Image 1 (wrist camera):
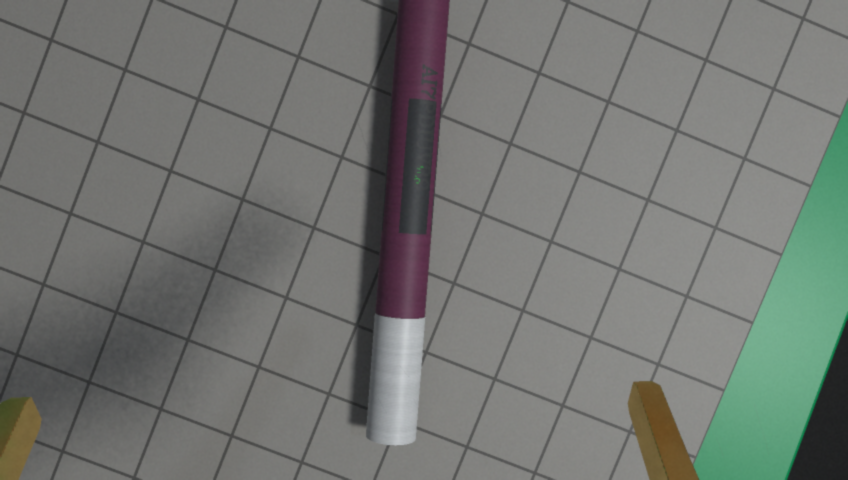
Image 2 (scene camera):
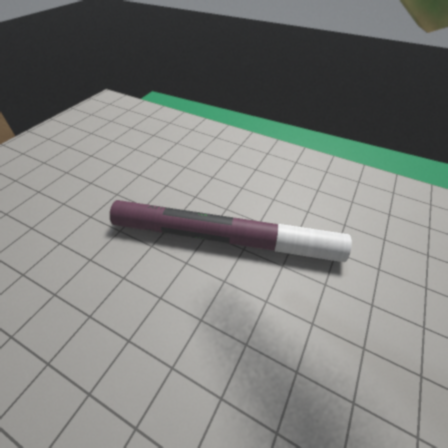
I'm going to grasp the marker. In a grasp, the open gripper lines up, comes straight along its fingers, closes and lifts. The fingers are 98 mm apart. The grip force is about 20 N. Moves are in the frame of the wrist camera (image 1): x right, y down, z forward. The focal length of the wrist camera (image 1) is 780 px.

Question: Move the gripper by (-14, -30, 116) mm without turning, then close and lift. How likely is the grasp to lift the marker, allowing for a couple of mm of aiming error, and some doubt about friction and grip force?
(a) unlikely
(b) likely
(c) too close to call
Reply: b
